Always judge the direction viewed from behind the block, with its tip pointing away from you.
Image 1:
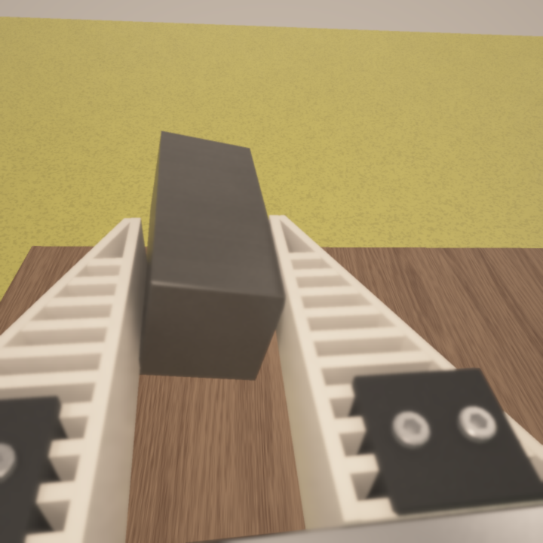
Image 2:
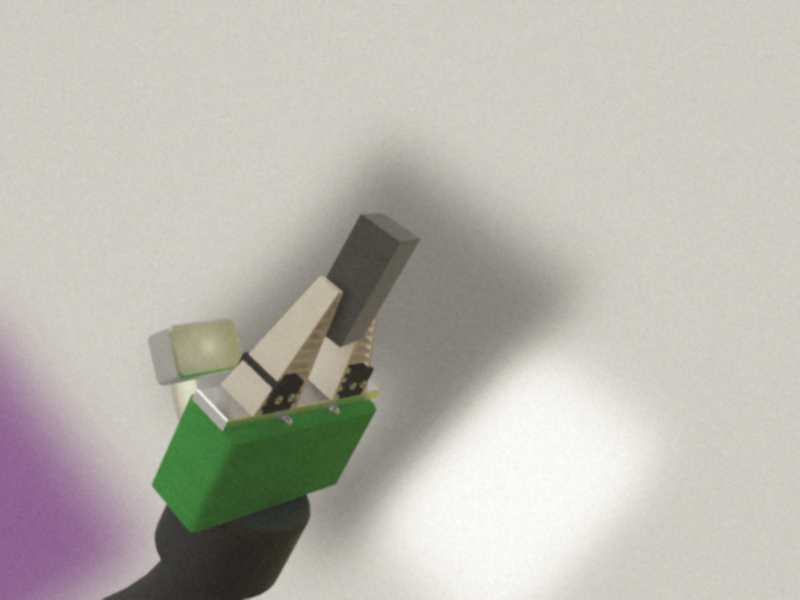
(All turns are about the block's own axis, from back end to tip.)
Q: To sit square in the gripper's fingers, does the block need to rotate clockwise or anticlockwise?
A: Anticlockwise
